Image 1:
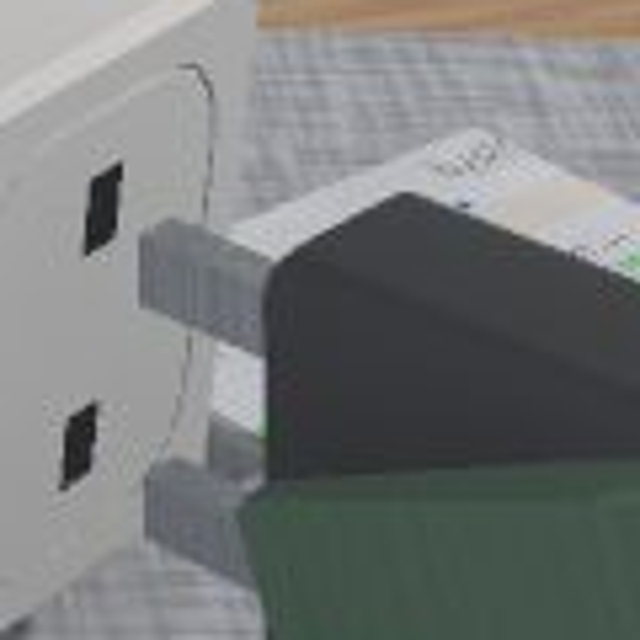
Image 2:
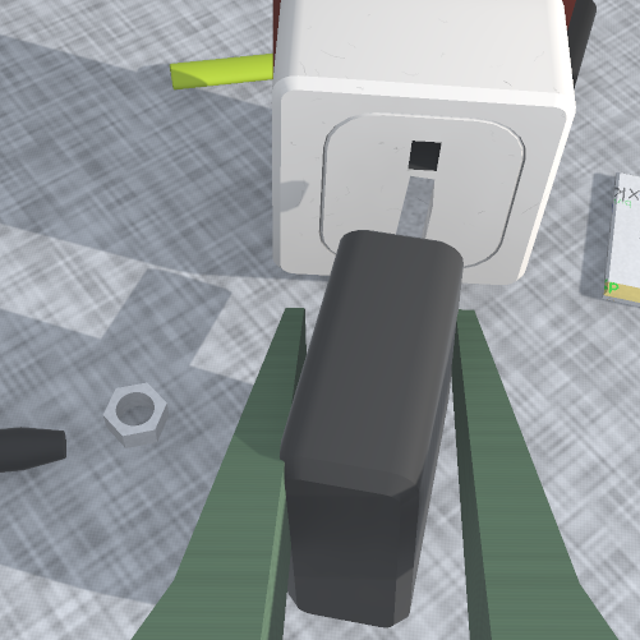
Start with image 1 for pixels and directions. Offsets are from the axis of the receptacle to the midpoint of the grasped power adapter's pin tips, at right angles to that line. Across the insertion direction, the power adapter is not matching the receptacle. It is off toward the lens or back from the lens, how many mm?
Back from the lens, 1.8 mm.

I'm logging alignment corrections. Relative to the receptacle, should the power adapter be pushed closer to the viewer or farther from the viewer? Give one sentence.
It should be pushed closer to the viewer.

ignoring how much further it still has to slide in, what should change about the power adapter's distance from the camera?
make it closer

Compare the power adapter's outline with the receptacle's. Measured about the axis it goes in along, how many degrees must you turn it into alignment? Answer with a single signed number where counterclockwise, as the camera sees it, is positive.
-4 degrees

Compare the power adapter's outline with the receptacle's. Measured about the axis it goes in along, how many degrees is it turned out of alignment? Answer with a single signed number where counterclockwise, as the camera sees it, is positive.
+4 degrees

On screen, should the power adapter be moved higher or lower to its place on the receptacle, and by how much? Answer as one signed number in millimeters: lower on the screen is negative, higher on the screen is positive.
+1.8 mm

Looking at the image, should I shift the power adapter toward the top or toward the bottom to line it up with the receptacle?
Shift it toward the top of the image.

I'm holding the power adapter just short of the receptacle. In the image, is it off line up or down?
down

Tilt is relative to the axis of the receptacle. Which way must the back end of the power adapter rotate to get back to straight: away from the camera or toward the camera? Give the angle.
Away from the camera, 11°

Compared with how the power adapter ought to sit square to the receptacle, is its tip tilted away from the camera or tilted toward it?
Away from the camera
